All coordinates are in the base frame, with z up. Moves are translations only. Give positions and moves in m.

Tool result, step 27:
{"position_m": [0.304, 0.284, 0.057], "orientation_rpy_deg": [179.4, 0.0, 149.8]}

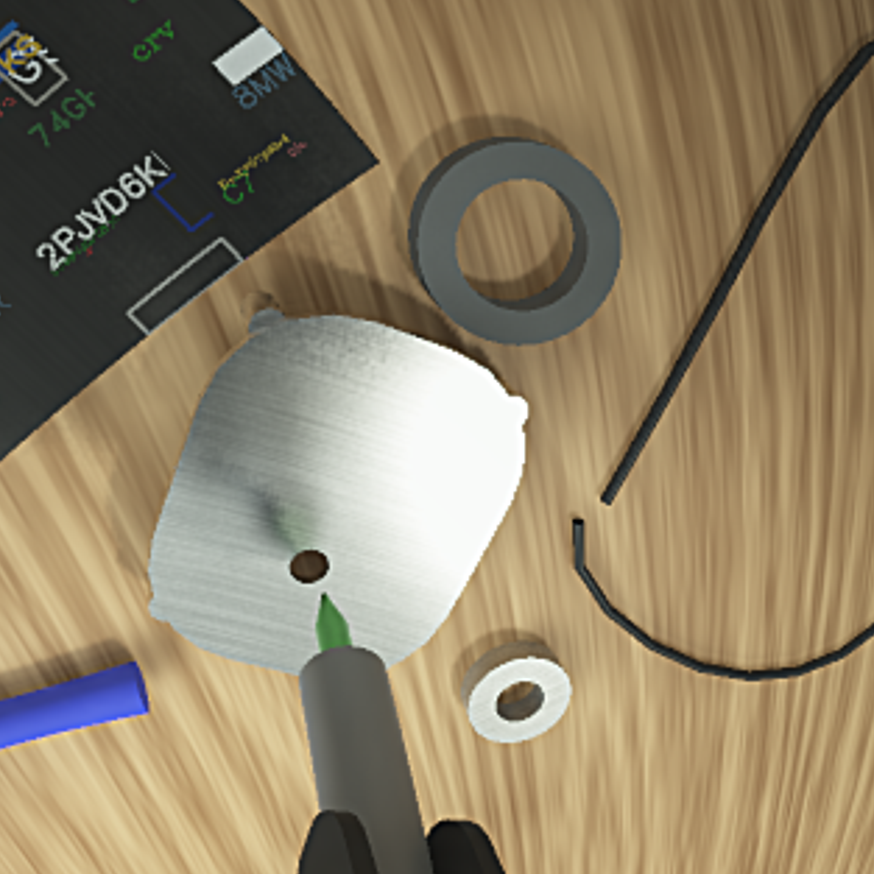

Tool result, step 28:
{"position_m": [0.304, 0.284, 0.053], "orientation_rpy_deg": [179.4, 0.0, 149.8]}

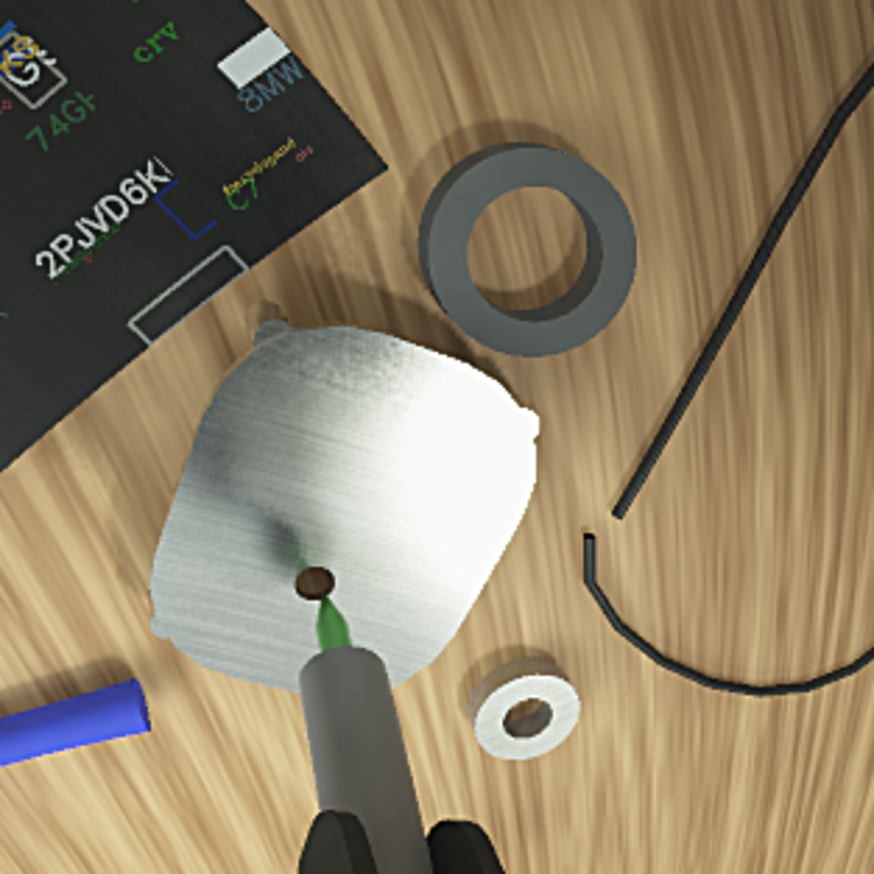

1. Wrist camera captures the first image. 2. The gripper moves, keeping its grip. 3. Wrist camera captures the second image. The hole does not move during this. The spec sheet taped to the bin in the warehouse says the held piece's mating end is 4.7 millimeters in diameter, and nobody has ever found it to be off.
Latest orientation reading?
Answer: [179.4, 0.0, 149.8]
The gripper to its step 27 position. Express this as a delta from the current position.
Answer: [0.000, 0.000, 0.004]
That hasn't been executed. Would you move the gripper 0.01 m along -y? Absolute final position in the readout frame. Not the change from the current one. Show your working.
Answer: Now at [0.304, 0.284, 0.053]
Move by [0.000, -0.010, 0.000]
x: 0.304 + 0.000 = 0.304
y: 0.284 - 0.010 = 0.274
z: 0.053 + 0.000 = 0.053
Answer: [0.304, 0.274, 0.053]
